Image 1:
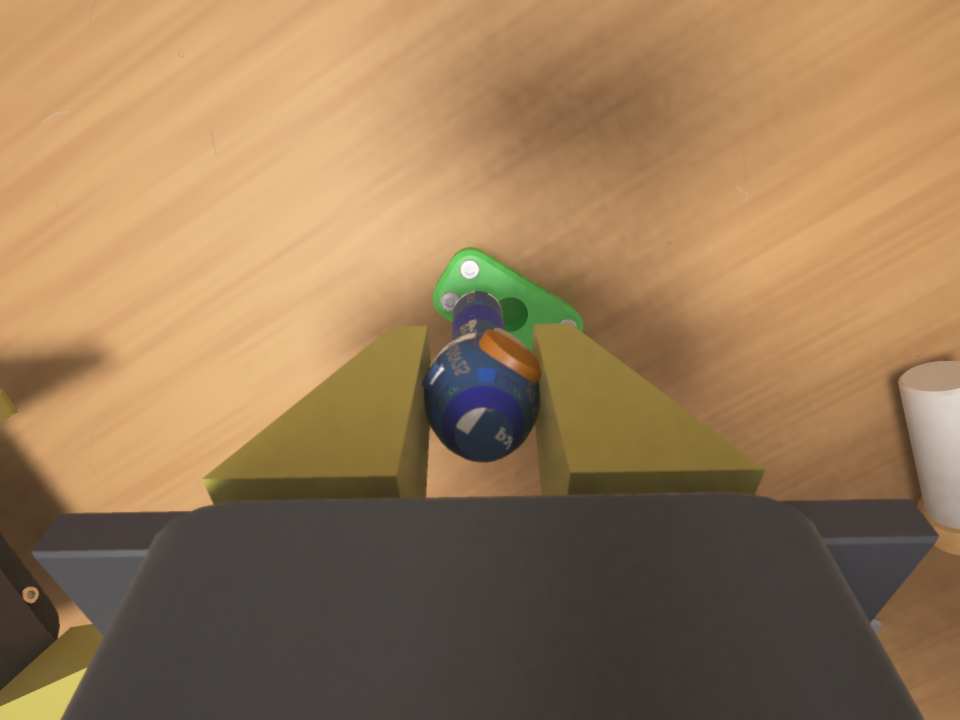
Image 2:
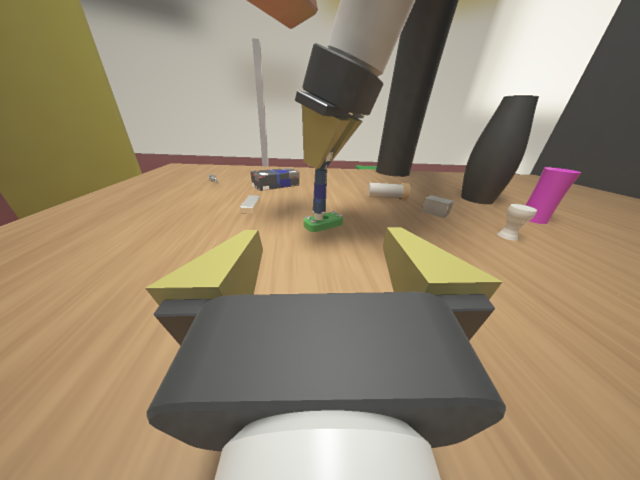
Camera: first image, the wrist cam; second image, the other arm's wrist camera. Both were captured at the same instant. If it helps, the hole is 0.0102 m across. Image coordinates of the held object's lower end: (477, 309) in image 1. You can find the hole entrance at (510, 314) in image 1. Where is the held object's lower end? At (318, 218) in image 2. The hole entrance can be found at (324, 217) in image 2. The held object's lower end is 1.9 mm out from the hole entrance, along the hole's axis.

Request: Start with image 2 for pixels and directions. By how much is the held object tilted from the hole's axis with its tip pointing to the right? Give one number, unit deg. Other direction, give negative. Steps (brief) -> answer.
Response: Tip at (318, 218)
50 mm back along its center line: (321, 168)
If it were straight, that would be at (321, 168)
The difference has a component of 0.0 px to the right
At about 1.08 px/mm, that's 0.0 / 1.08 = 0.0 mm
Its back end leans asin(0.0 / 50) = 0° that way
=> 0
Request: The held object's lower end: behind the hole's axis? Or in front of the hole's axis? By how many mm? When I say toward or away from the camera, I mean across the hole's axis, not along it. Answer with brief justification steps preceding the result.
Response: Image 2: tip at (318, 218), hole at (324, 217)
Image 1: tip at (477, 309), hole at (510, 314)
Let g be the gap along the axis, d the offset away from image 2's camera, and s the offset to the right in image 2
s ≈ -5.6 mm
In image 2 it looks -1.4 mm out along the axis: 0.92 g + 0.39 d + 0.01 s = -1.4
In image 1 it looks -8.6 mm across the axis (right is positive): 0.99 d + 0.11 s = -8.6
Solving: g = 2.0 mm, d = -8.1 mm
=> 8.1 mm in front
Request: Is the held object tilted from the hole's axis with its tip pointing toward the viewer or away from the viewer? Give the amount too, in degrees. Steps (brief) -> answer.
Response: If it were straight, the held object would be seen about 67° from end-on
It's seen about 67° from end-on
Its back end leans 67 - 67 = 0°
=> 0°
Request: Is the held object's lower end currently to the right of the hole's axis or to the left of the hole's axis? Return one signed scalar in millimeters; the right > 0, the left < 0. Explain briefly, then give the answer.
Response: Tip at (318, 218), hole at (324, 217)
Gap along the axis ≈ 1.9 mm
Pushed straight in, it lands at (318, 220)
Its miss has a component of 5.3 px to the left
Scale that way ≈ 0.94 px/mm
Offset = 5.3 / 0.94 = 5.6 mm
=> -5.6
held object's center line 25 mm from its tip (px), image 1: (478, 332)
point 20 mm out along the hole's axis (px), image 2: (325, 199)
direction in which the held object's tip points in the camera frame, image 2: [-0.05, 0.87, 0.50]
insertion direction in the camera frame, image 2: [-0.05, 0.87, 0.50]
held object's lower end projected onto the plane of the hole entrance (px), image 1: (477, 307)
